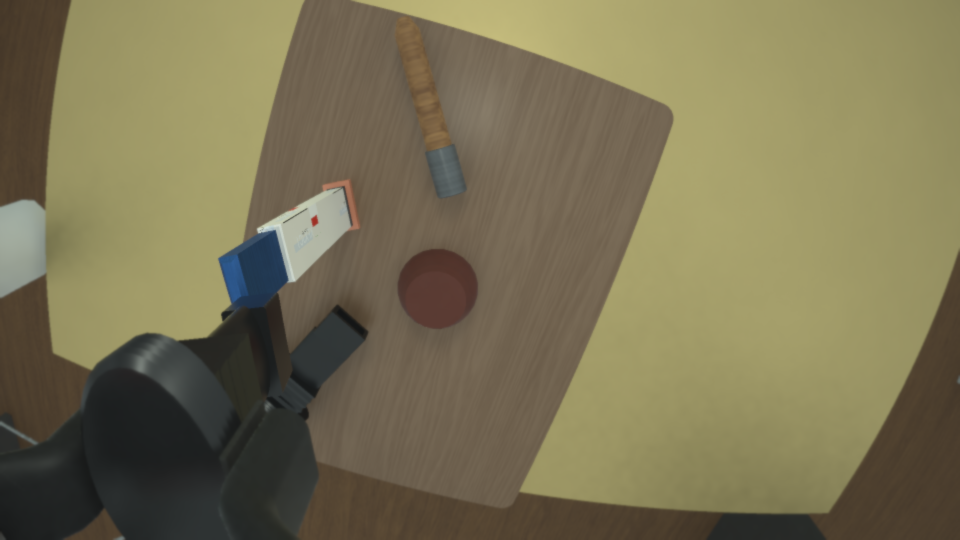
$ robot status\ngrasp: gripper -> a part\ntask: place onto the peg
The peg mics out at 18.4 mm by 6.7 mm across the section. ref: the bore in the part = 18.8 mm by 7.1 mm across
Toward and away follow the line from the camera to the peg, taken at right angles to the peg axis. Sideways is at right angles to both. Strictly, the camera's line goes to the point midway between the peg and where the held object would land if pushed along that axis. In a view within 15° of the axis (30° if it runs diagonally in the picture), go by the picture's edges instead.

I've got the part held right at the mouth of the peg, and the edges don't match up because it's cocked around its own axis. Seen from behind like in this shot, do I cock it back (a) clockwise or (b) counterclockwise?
b
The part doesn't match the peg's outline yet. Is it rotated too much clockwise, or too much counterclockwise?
It's rotated too much clockwise.
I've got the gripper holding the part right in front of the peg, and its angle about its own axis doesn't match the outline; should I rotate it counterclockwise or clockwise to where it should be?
Rotate it 5° counterclockwise.
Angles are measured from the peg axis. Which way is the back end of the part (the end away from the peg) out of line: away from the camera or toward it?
Toward it
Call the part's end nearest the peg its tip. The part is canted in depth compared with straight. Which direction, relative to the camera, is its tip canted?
Away from the camera
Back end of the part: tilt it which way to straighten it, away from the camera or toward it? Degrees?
Away from the camera, 12°
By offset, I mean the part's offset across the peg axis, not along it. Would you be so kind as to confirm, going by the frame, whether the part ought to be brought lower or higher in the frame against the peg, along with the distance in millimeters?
Higher, 16.0 mm
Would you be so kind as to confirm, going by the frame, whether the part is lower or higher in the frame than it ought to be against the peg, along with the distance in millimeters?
Lower, 16.0 mm
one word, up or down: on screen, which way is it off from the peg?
down
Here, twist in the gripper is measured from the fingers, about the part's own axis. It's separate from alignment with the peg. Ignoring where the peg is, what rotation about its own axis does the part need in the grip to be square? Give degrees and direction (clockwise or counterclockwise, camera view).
5° clockwise
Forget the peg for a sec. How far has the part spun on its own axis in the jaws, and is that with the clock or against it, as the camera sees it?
5 degrees against the clock
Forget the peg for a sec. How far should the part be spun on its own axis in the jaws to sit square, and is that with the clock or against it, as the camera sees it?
5 degrees with the clock
